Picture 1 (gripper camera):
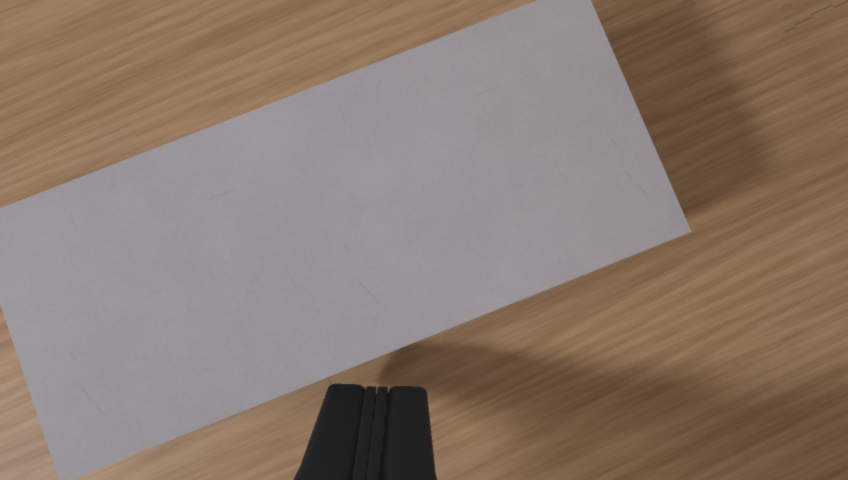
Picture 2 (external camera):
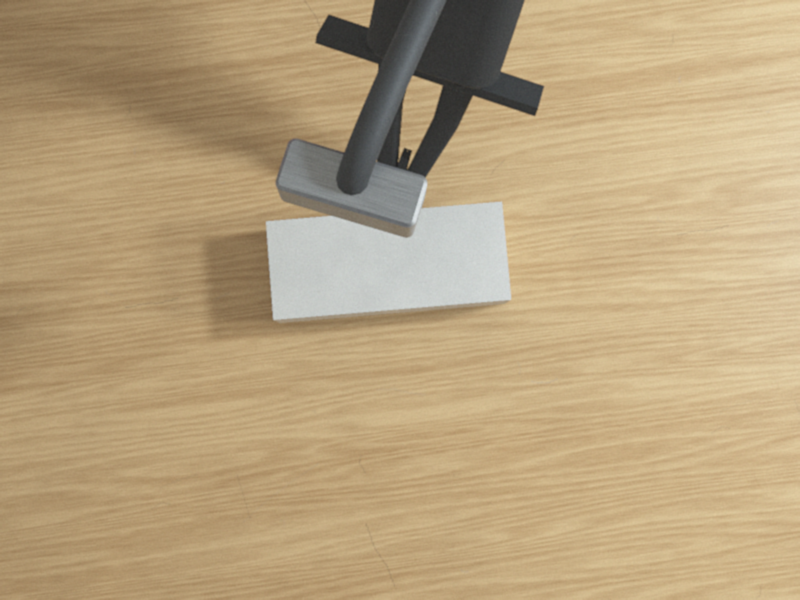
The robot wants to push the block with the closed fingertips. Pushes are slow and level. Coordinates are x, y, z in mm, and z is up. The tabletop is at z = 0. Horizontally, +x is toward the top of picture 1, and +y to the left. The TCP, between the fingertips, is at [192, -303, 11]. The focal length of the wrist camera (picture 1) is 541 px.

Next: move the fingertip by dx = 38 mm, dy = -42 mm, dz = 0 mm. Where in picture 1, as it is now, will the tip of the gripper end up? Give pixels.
[561, 231]

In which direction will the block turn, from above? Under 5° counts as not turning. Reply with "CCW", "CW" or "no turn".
CCW

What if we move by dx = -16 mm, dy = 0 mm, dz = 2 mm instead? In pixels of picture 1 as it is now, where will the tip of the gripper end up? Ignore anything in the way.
[376, 476]
